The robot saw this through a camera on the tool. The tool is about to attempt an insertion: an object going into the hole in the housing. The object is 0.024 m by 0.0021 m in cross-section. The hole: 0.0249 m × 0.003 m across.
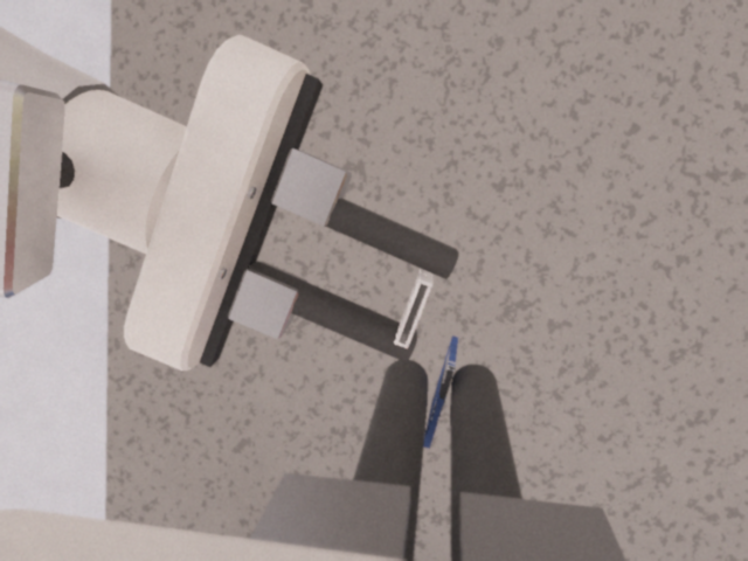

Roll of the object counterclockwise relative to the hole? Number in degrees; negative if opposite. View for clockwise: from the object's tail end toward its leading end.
+5

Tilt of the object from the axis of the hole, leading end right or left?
Right

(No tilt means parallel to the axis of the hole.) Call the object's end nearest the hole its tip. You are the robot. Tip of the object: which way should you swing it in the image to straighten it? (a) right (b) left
b

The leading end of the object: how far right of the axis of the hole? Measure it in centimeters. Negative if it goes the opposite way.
+1.3

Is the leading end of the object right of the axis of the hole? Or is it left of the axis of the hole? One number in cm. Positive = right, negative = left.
+1.3

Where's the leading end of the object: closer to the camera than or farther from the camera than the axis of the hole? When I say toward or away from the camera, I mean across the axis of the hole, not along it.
Farther

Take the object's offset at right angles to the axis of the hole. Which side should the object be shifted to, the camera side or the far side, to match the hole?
The camera side, 12 mm.

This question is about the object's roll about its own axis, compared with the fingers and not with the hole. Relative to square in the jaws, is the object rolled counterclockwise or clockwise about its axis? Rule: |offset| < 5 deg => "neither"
Clockwise
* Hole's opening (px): [413, 314]
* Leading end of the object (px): [445, 368]
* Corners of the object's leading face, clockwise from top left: [452, 335], [458, 337], [438, 401], [432, 399]
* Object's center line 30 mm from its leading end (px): [438, 406]
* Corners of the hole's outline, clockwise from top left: [420, 283], [428, 286], [405, 345], [398, 342]
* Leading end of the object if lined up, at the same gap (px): [409, 331]
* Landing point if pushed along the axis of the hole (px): [444, 347]
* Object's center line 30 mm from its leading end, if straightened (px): [446, 410]
